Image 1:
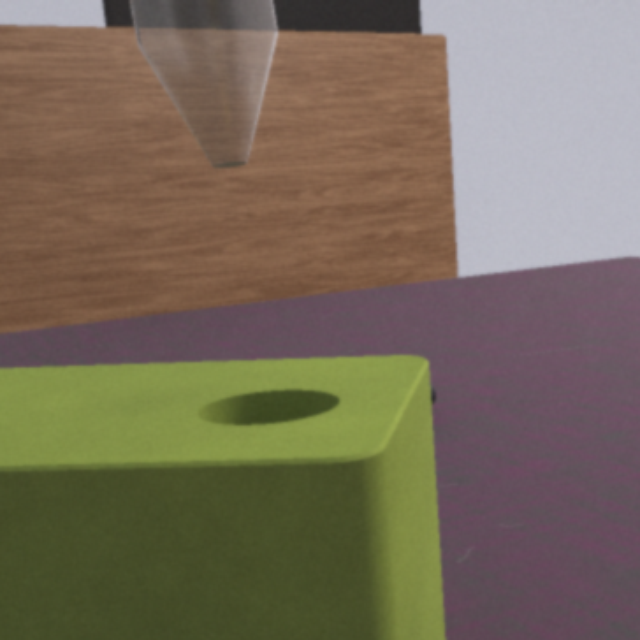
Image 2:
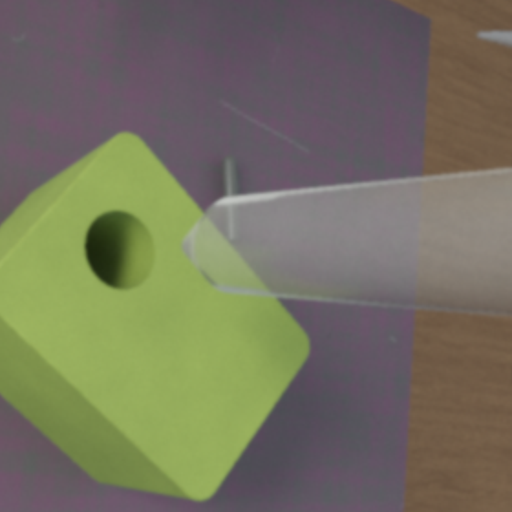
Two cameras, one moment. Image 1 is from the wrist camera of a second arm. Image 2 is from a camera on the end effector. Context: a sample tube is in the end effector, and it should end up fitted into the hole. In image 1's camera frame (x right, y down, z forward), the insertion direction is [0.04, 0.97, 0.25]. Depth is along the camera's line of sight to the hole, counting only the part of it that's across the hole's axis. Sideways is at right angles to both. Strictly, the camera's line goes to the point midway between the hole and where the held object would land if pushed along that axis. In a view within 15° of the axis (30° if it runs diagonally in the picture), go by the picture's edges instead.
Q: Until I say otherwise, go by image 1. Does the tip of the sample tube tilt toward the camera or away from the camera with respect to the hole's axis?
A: Toward
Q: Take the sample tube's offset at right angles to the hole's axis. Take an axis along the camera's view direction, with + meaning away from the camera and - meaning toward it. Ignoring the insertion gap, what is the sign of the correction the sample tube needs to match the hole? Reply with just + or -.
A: -
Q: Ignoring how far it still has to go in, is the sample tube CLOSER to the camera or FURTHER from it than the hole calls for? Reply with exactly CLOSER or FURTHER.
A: FURTHER
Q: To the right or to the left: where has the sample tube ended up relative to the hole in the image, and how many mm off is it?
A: To the left, 2.0 mm
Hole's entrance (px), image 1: [269, 406]
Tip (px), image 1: [230, 164]
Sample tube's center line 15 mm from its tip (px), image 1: [211, 57]
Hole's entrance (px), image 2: [120, 250]
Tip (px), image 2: [191, 245]
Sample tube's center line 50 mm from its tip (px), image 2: [346, 244]
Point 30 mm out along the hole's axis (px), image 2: [180, 226]
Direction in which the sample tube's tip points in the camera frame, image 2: [-0.49, -0.17, 0.86]
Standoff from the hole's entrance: 34.6 mm
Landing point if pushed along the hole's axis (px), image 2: [120, 270]
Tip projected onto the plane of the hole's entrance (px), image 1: [255, 400]
